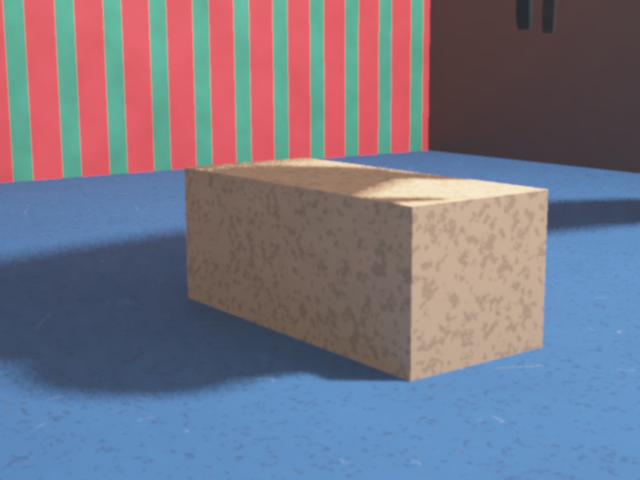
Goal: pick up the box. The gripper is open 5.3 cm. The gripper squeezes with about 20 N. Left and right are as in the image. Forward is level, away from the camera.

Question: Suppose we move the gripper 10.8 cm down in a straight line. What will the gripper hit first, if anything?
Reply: Nothing
